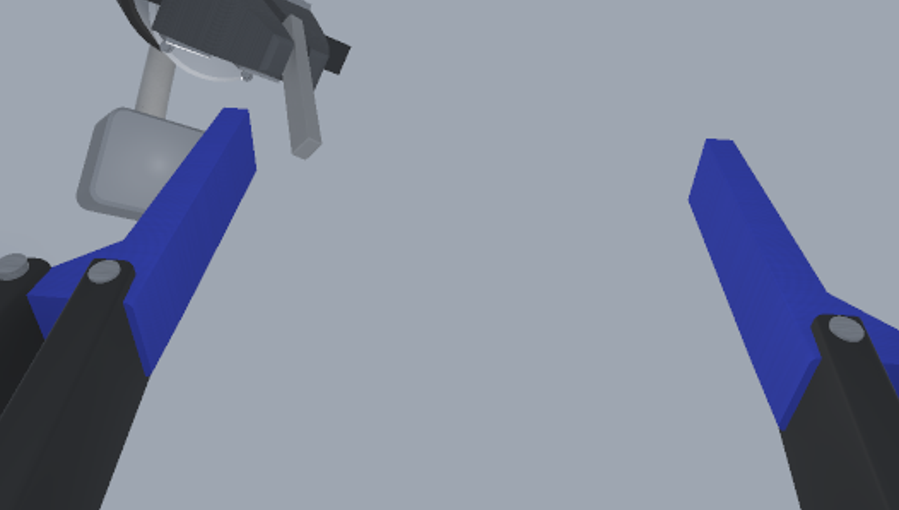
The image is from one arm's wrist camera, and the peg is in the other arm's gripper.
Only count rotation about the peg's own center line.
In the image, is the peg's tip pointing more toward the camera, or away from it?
Toward
